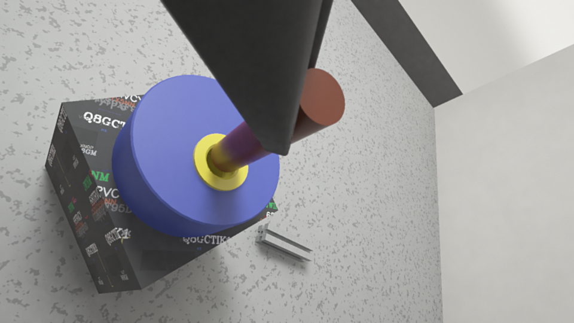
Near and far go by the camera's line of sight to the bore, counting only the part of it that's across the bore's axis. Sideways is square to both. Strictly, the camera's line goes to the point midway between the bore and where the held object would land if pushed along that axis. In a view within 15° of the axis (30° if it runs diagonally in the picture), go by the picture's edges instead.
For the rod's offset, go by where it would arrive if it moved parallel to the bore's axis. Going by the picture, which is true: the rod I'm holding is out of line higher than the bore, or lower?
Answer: higher
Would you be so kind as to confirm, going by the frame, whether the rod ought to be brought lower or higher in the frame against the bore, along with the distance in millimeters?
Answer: Lower, 1.0 mm
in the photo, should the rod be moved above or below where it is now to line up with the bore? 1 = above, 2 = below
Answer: 2
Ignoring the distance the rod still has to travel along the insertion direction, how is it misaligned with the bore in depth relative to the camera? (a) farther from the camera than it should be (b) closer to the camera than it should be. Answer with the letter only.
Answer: a
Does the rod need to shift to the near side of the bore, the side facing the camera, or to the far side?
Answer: near
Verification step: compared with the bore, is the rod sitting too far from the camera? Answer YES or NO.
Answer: YES
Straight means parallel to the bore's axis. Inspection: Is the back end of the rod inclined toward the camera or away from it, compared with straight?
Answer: The back end is inclined 15° toward the camera.
